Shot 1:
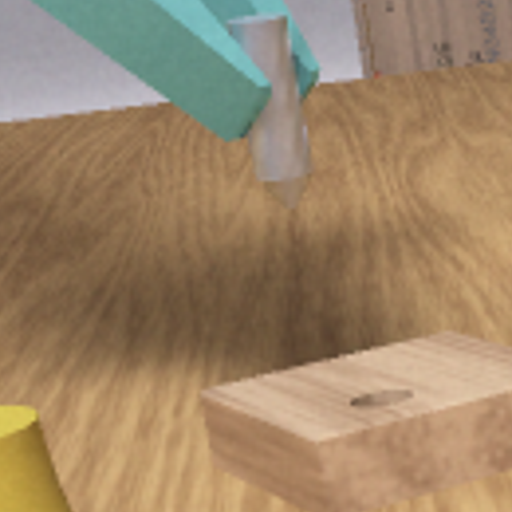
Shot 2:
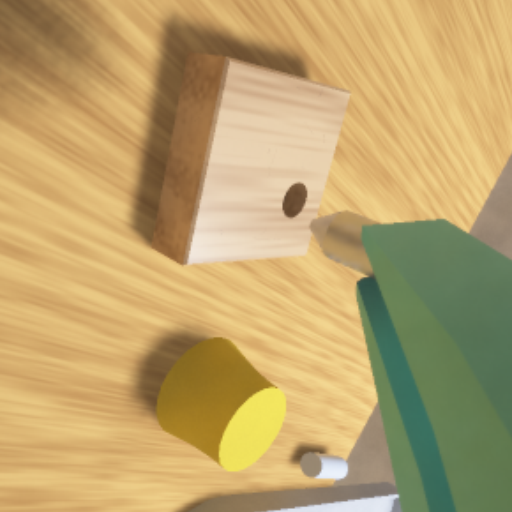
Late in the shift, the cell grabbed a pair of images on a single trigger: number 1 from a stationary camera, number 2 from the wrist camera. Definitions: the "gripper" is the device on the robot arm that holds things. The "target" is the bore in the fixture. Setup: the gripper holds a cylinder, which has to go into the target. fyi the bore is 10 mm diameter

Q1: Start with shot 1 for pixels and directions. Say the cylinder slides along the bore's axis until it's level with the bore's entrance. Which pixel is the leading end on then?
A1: (318, 367)
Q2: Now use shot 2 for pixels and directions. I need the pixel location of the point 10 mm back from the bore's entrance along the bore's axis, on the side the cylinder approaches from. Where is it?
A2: (325, 210)
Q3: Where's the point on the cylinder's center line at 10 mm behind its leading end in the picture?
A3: (358, 243)
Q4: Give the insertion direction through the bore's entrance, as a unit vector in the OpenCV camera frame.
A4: [-0.62, -0.34, 0.71]
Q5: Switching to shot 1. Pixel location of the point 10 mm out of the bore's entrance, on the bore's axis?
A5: (371, 337)
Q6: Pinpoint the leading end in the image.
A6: (291, 207)
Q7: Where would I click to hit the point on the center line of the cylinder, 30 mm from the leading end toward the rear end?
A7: (257, 28)
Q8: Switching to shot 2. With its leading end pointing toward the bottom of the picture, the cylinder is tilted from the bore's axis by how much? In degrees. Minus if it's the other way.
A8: -2
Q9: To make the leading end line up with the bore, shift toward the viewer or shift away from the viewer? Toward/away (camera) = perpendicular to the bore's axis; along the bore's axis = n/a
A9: Away
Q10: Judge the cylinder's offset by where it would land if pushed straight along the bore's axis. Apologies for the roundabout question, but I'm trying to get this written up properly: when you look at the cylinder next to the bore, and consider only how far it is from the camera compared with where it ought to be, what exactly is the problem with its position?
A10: It's too close to the camera
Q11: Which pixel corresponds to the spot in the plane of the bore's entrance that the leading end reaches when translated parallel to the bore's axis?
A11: (216, 187)
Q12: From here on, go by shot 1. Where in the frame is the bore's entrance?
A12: (381, 398)
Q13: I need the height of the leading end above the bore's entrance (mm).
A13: 28 mm
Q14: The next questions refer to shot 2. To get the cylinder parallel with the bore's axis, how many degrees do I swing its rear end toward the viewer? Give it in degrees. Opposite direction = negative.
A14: 4
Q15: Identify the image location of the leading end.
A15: (313, 223)
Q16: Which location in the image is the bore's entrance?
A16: (295, 200)
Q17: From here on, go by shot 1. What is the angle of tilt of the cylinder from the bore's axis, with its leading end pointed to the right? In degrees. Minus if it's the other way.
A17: 1
